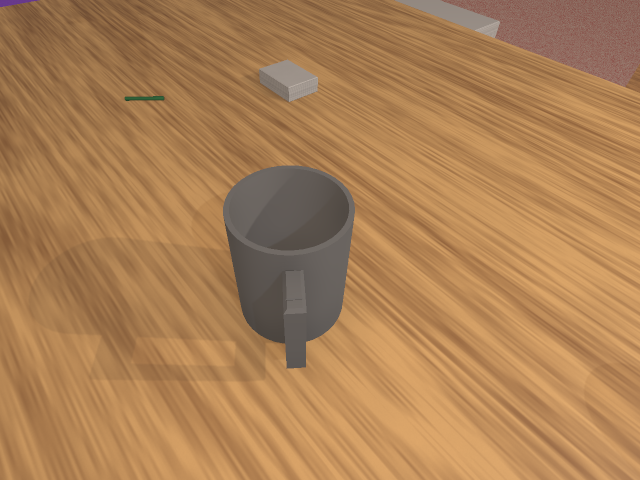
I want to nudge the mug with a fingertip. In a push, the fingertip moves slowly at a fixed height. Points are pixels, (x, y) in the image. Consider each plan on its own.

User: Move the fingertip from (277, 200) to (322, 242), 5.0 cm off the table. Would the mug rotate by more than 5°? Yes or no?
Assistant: Yes

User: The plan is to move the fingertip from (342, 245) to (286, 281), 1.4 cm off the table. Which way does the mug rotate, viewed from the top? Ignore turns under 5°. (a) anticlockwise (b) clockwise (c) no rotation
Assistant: a

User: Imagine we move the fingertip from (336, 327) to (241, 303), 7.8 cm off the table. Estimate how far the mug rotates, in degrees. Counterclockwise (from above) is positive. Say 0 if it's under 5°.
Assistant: -36

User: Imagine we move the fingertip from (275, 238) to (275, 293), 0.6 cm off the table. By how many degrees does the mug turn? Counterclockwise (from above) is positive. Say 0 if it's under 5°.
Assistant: 18

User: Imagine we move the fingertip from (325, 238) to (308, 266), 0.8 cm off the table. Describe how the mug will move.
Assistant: It slides along with almost no turn.
